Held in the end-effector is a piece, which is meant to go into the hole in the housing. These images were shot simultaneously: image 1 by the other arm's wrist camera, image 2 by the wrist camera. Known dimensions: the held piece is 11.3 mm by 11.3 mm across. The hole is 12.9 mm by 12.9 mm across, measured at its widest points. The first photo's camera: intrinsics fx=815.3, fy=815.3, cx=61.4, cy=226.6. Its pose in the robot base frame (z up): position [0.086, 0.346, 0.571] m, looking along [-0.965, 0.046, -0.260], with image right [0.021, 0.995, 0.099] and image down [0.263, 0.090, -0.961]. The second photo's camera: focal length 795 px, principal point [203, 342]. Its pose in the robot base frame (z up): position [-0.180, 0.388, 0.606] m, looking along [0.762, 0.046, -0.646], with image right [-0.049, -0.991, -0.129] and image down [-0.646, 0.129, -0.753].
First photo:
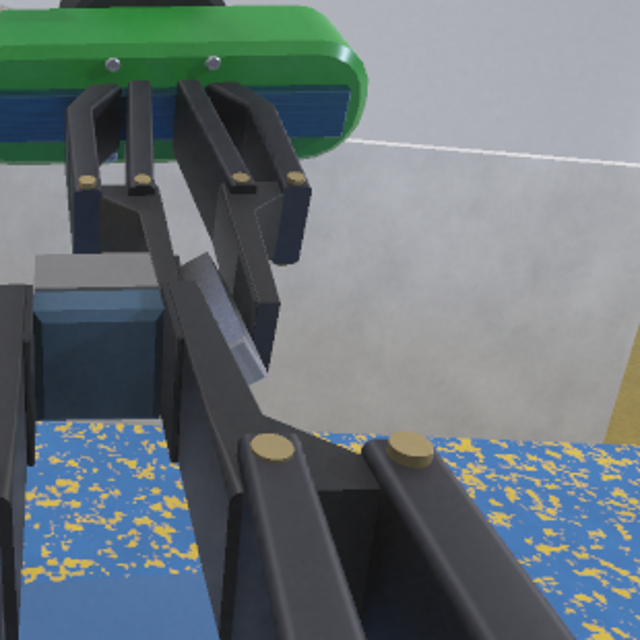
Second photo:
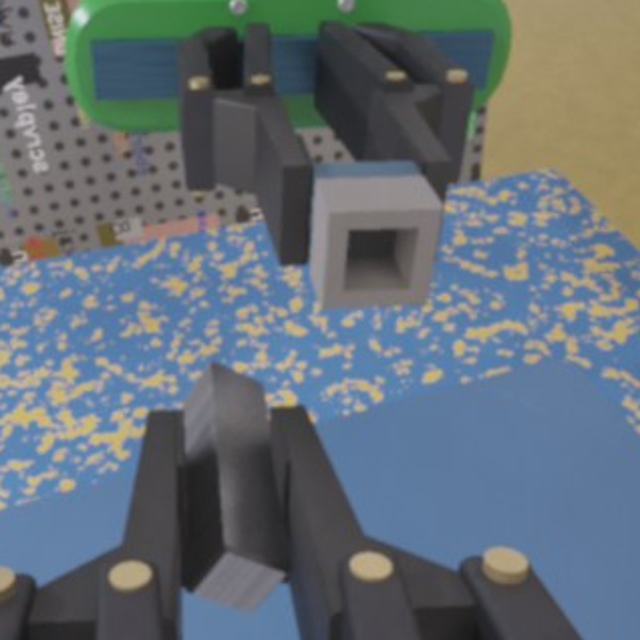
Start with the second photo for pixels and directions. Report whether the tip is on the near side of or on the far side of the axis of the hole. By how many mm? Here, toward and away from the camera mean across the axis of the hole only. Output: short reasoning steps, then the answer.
The second photo: tip at [222, 390], hole at [380, 260]
The first photo: tip at [233, 370], hole at [92, 303]
Let g be the gap along the axis, d the offset away from the second photo's camera, and s the offset to the right in the second photo
s ≈ -34.6 mm
In the second photo it looks 9.8 mm out along the axis: 0.52 g + 0.83 d + 0.19 s = 9.8
In the first photo it looks -16.7 mm out along the axis: 0.46 g - 0.84 d + 0.3 s = -16.7
Solving: g = 10.4 mm, d = 13.2 mm
Answer: far side, 13.2 mm
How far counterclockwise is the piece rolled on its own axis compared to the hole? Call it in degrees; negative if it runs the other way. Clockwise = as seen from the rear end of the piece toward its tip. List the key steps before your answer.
Across its tip, its midline runs from [199, 381] to [244, 400]
Matched to the hole, that would run from [196, 391] to [248, 389]
So it's rolled about 30° clockwise
Answer: -30
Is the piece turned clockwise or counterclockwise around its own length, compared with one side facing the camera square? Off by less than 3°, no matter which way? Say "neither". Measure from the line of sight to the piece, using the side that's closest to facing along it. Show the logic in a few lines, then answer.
Across its tip, its midline runs from [199, 381] to [244, 400]
Square to the camera, that would run from [196, 392] to [248, 388]
So it's rolled about 34° clockwise
Answer: clockwise
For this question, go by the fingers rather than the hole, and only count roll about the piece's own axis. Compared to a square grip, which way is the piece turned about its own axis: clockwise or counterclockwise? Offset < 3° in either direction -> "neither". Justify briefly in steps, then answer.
Across its tip, its midline runs from [199, 381] to [244, 400]
Square in the fingers, that would run from [196, 391] to [248, 389]
So it's rolled about 30° clockwise
Answer: clockwise
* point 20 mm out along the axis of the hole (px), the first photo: [88, 260]
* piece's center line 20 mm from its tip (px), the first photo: [215, 324]
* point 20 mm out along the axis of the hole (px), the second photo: [406, 317]
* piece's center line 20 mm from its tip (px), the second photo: [228, 462]
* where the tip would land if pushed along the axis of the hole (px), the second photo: [219, 360]
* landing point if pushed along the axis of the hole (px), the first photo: [243, 397]
